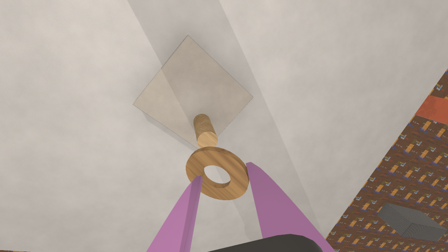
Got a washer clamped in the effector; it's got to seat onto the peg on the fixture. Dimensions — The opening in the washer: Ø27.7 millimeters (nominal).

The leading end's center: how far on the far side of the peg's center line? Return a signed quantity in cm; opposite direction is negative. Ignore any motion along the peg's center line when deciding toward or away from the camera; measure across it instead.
0.6
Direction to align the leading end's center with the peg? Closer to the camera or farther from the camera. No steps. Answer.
Closer
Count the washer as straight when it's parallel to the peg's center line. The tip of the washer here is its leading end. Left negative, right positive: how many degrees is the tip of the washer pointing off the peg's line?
29°
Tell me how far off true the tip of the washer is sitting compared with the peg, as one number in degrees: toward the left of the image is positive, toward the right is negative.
-29°
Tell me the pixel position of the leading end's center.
[217, 172]
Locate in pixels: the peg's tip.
[207, 141]
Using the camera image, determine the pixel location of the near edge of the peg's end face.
[204, 132]
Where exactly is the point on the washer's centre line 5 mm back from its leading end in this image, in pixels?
[216, 176]
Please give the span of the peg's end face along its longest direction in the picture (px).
21 px
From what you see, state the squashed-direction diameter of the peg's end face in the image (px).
18 px
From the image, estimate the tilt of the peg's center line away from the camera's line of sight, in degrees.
28 degrees
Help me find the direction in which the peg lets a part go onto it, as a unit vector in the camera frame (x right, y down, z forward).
[-0.21, -0.38, 0.90]
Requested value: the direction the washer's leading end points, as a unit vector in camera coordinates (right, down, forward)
[0.28, -0.50, 0.82]
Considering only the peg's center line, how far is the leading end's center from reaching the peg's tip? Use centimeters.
Hard to tell at this size: about 3.6 to 6.1 cm. A closer look would settle it.
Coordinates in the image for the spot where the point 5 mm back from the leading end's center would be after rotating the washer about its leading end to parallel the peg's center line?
[218, 175]
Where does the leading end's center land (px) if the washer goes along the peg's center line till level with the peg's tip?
[209, 145]
